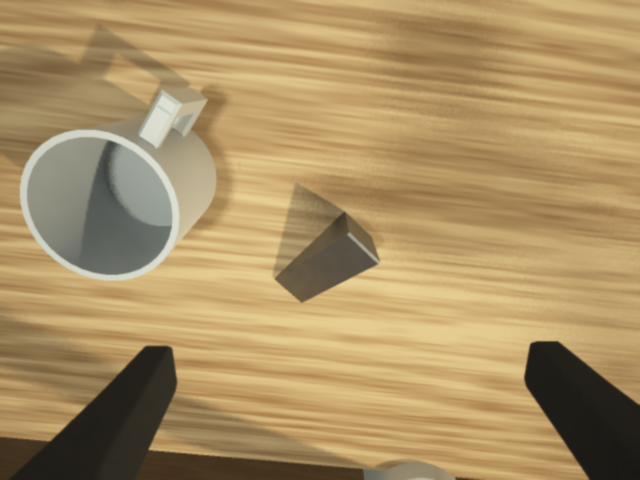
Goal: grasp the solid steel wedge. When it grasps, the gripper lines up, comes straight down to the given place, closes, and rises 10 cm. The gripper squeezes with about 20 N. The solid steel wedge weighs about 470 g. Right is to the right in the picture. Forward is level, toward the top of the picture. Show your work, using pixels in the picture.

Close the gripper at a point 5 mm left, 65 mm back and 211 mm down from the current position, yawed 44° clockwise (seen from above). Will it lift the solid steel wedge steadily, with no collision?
Open fingertips: (280, 227) and (361, 298)
Their height above the table: 12 mm
Way in: clear.
The fingers overlap it by 19 mm from their tips.
Width at the pads: 29 mm
Once gripped, the pads press on it head-on.
Weight: about 470 g
Center of mass: (333, 256), 11 mm horizontally from the middle of where it's gripped
The pads can hold that.
Answer: Yes.
